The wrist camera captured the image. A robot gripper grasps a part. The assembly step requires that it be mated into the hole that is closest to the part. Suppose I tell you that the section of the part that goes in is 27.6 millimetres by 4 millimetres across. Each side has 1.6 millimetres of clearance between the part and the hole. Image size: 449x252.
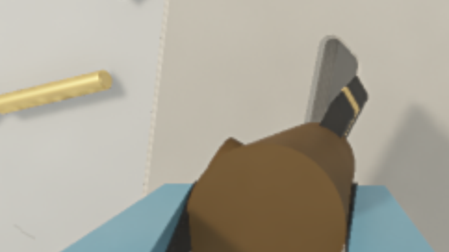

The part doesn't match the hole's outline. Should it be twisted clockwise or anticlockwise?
anticlockwise

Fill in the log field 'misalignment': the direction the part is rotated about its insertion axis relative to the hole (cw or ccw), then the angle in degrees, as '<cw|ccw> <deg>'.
cw 14.7

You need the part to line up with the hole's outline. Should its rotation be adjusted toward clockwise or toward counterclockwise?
It should be adjusted toward counterclockwise.

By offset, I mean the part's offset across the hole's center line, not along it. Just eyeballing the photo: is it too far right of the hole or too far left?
It's too far right.

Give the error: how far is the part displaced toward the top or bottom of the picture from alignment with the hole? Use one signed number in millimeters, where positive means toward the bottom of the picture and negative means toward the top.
+0.7 mm
